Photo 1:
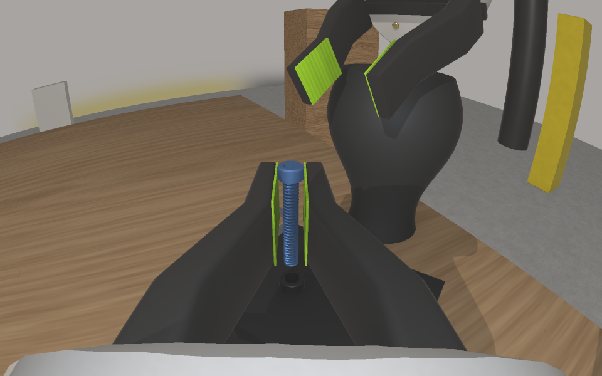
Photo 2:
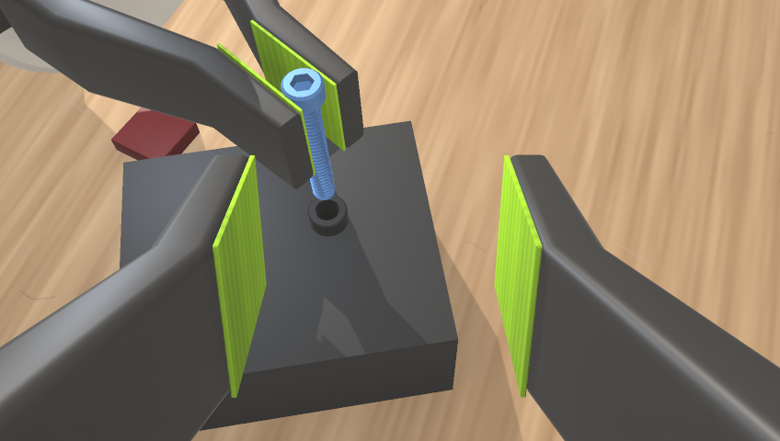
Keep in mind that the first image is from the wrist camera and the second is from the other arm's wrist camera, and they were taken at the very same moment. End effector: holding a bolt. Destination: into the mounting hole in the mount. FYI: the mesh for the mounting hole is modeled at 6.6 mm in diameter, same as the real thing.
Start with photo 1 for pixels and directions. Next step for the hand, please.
It's lined up and straight, so guide it straight in.
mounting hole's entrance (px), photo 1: [291, 277]
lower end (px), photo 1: [291, 262]
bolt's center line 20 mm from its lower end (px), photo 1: [290, 221]
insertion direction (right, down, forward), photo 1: [0.00, 0.88, 0.47]
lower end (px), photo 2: [324, 191]
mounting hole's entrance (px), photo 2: [327, 209]
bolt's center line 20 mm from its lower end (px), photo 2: [315, 146]
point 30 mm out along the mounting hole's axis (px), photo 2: [313, 143]
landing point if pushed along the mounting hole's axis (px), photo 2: [327, 209]
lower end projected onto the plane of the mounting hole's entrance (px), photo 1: [291, 277]
